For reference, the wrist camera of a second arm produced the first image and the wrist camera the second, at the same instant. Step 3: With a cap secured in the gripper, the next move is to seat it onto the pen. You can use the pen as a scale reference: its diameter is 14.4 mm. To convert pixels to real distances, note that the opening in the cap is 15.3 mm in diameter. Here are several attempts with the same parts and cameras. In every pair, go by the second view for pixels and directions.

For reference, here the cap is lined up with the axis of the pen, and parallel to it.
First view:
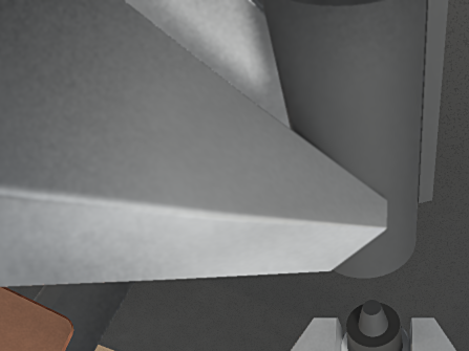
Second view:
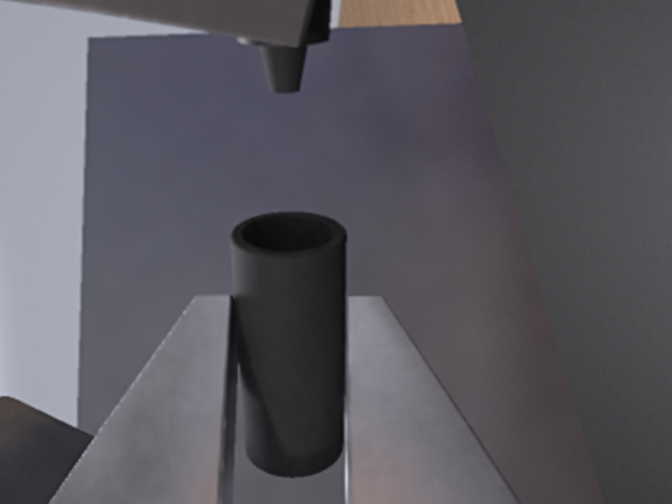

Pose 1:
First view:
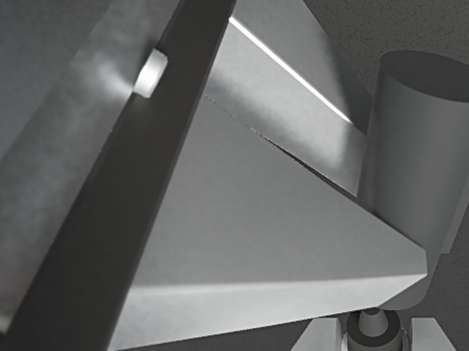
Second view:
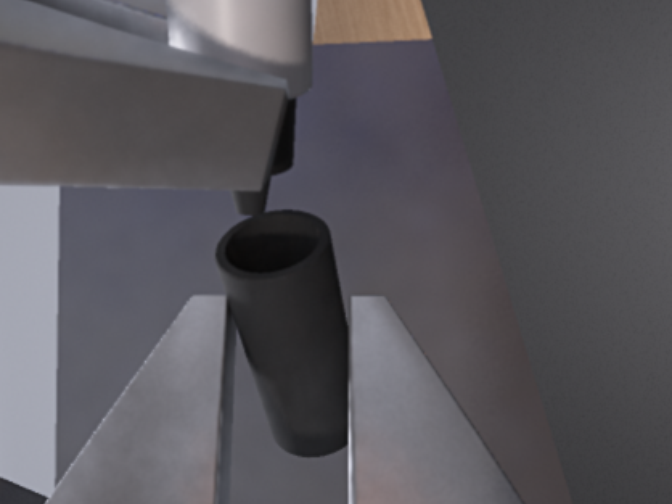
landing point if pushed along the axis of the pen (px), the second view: x=270, y=202

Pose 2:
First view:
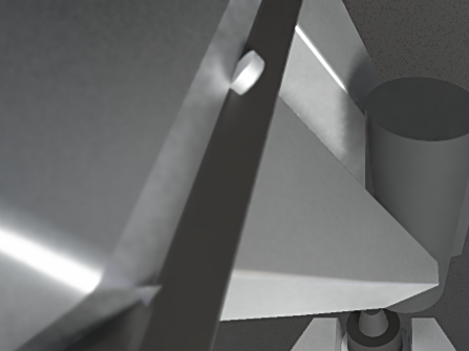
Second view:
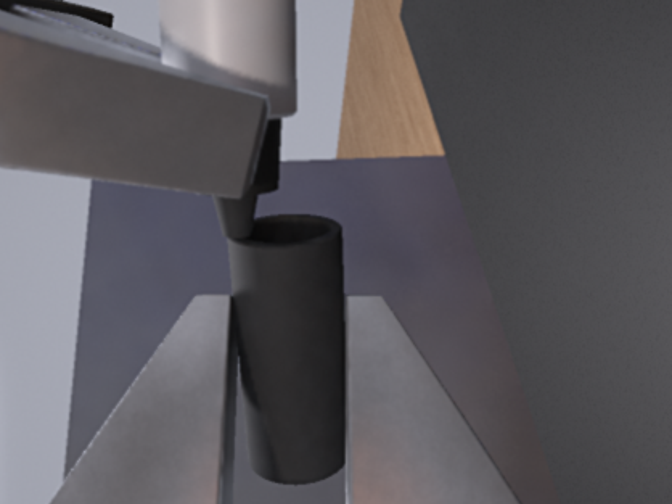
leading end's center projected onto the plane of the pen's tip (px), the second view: x=284, y=223

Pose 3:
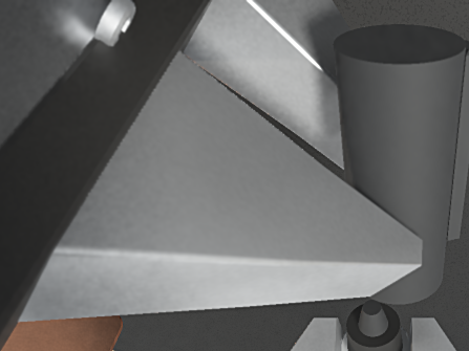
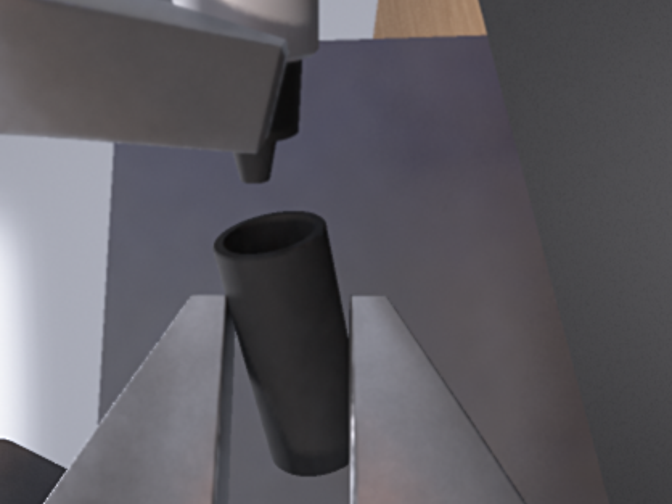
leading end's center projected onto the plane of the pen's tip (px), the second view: x=266, y=166
